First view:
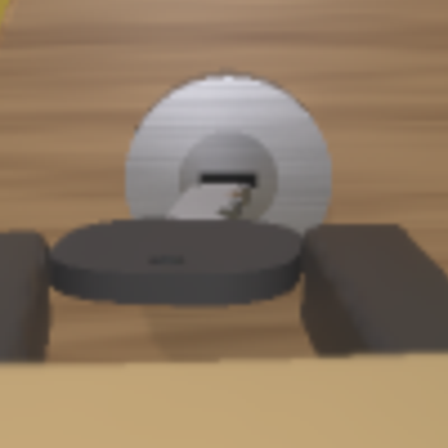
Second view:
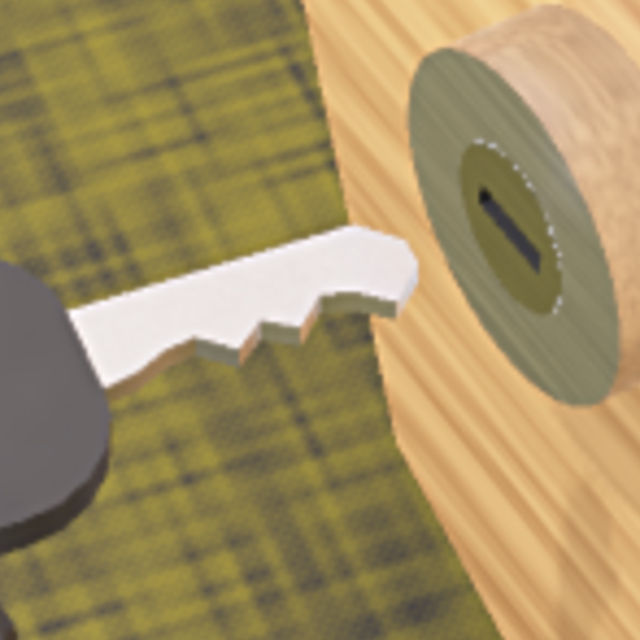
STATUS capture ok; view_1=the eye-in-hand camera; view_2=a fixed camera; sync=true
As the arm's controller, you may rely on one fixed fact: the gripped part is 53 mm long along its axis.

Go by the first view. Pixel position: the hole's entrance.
[228, 180]
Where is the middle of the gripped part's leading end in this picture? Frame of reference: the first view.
[223, 191]
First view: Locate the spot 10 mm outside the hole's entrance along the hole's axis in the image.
[230, 194]
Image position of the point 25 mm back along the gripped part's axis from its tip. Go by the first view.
[197, 229]
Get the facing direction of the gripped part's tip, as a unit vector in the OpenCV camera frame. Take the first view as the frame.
[0.22, -0.14, 0.97]
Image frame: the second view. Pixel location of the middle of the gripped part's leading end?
[410, 261]
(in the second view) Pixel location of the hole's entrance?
[510, 228]
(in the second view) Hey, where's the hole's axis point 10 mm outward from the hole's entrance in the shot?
[399, 278]
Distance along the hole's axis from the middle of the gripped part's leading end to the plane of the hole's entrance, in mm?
8.4 mm
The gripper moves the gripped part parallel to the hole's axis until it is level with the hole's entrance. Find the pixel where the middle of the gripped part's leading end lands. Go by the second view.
[503, 220]
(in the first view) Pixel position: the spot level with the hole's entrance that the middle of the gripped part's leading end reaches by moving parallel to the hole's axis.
[221, 180]
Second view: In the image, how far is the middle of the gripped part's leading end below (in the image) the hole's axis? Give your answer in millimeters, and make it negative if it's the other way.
-0.8
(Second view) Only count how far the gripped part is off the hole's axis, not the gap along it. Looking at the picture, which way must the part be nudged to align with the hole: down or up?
Down
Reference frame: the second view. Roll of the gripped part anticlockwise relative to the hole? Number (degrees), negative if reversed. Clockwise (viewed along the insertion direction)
0
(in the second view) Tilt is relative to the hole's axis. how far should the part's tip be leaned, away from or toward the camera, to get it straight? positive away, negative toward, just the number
+4°
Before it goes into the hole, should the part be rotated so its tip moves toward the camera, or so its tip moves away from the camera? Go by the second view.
It should be rotated so its tip moves away from the camera.
